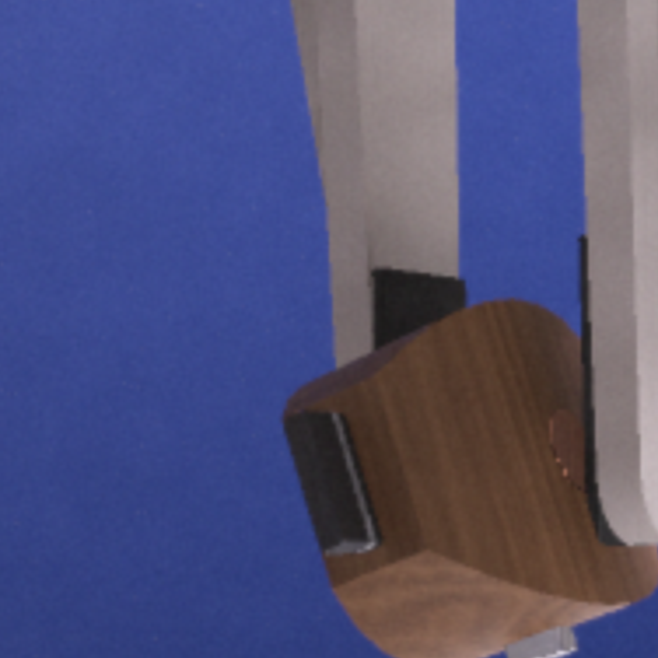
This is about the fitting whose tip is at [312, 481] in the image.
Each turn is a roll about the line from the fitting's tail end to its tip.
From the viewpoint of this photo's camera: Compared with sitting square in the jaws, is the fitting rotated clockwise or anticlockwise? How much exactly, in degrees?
anticlockwise, 18°

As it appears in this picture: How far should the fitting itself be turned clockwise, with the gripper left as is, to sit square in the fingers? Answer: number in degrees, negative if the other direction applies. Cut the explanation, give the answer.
18

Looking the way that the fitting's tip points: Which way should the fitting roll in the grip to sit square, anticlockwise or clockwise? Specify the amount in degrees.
anticlockwise, 18°
